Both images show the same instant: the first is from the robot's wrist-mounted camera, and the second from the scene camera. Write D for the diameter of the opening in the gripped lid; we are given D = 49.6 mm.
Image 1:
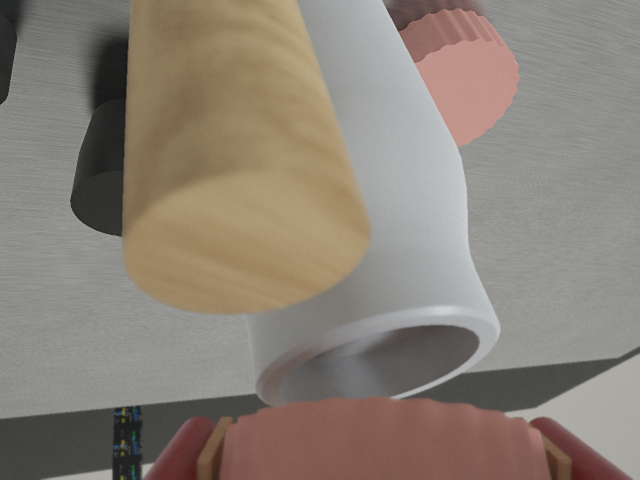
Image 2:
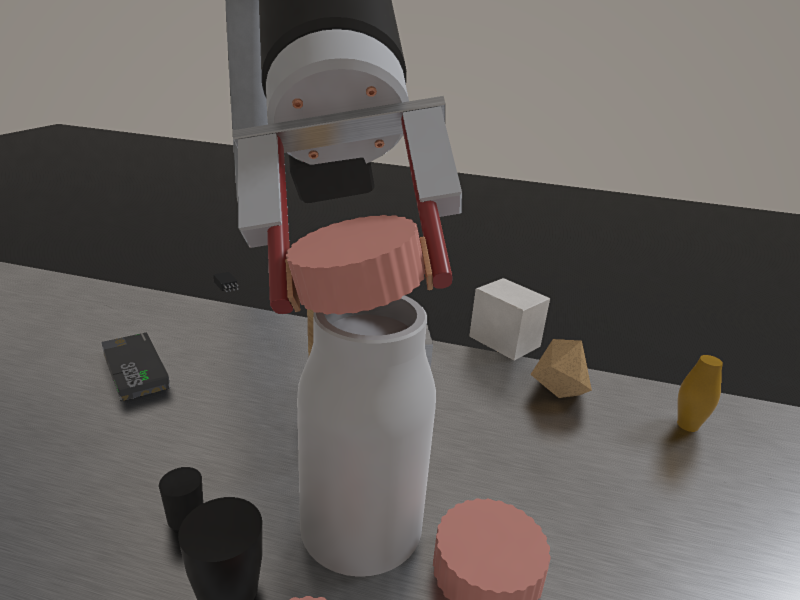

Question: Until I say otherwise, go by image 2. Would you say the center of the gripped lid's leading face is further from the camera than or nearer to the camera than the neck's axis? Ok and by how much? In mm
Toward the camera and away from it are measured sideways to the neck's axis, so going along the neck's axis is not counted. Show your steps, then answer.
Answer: Image 2: leading end at [362, 282], neck at [370, 312]
Image 1: leading end at [379, 446], neck at [380, 371]
Let g be the gap along the axis, d the offset away from image 2's camera, and s the offset to the right in image 2
s ≈ -4.2 mm
In image 2 it looks 12.2 mm out along the axis: 0.88 g + 0.47 d = 12.2
In image 1 it looks 12.1 mm out along the axis: 0.95 g - 0.29 d + 0.07 s = 12.1
Solving: g = 13.3 mm, d = 1.0 mm
=> 1.0 mm further
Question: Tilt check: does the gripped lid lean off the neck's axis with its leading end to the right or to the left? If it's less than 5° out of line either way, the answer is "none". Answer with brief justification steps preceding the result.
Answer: Leading end at [362, 282]
10 mm back along its center line: [356, 260]
If it were straight, that would be at [362, 260]
The difference has a component of 6.1 px to the left
At about 2.46 px/mm, that's 6.1 / 2.46 = 2.5 mm
Its back end leans asin(2.5 / 10) = 14° that way, so its leading end points to the right
=> right
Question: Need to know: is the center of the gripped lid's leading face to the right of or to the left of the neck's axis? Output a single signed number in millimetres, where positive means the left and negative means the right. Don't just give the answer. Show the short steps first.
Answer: Leading end at [362, 282], neck at [370, 312]
Gap along the axis ≈ 13.3 mm
Pushed straight on, it lands at [361, 310]
Its miss has a component of 9.8 px to the left
Scale that way ≈ 2.35 px/mm
Offset = 9.8 / 2.35 = 4.2 mm
=> 4.2
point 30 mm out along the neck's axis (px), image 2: [373, 246]
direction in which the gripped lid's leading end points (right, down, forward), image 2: [0.19, 0.88, 0.44]
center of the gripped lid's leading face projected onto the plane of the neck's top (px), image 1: [360, 374]
